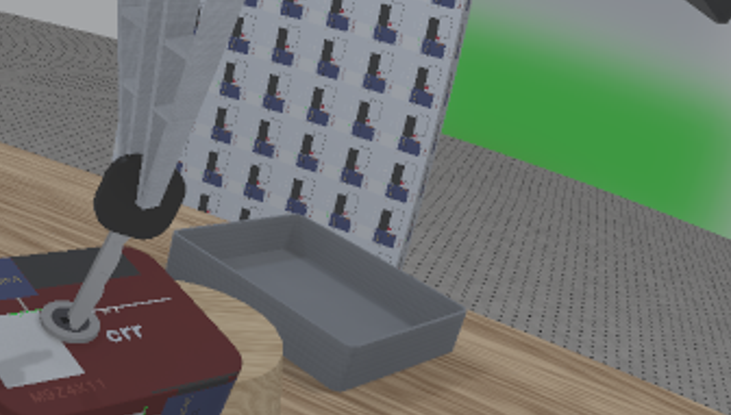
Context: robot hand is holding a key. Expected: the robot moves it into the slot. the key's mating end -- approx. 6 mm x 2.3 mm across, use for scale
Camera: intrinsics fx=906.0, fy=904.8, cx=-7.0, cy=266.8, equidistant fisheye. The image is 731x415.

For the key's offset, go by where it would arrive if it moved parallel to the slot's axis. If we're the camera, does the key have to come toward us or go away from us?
away from us

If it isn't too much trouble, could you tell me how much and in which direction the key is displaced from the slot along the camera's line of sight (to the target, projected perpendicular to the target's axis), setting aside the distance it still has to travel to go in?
11.8 mm toward the camera

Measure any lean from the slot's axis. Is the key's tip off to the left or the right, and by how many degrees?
The left, 9°

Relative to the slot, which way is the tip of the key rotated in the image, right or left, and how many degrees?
Left, 9 degrees

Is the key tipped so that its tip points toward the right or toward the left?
Its tip points toward the left.

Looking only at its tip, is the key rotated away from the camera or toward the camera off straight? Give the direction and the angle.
Toward the camera, 7°
